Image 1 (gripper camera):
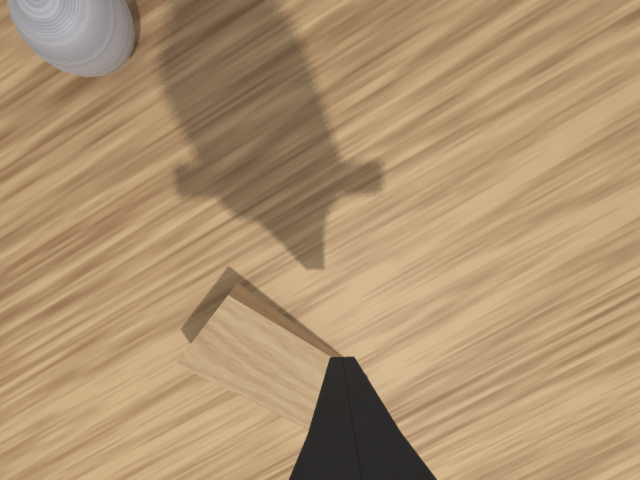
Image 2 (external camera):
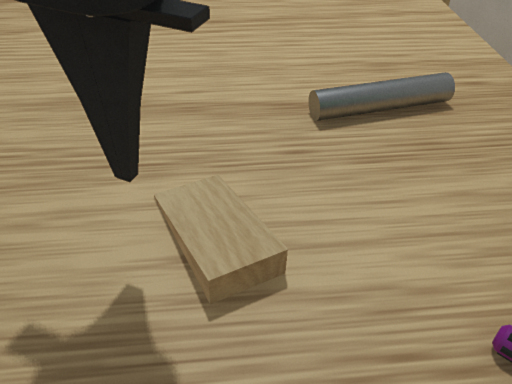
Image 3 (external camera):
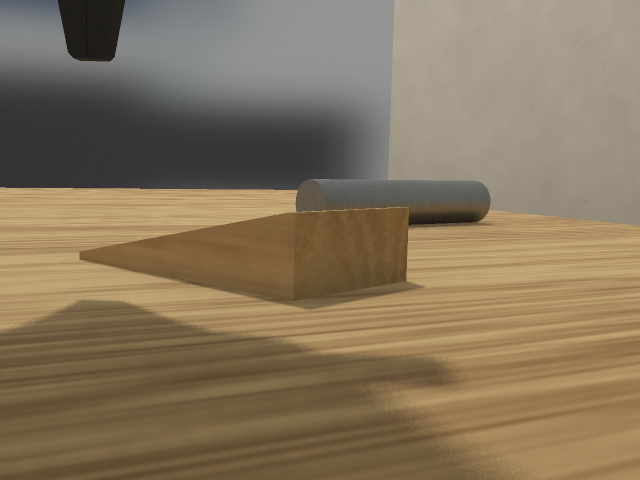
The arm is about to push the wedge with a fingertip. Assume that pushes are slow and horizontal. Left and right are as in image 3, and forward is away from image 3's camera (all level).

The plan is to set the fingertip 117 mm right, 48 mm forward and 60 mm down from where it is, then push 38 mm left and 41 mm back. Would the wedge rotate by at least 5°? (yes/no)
yes
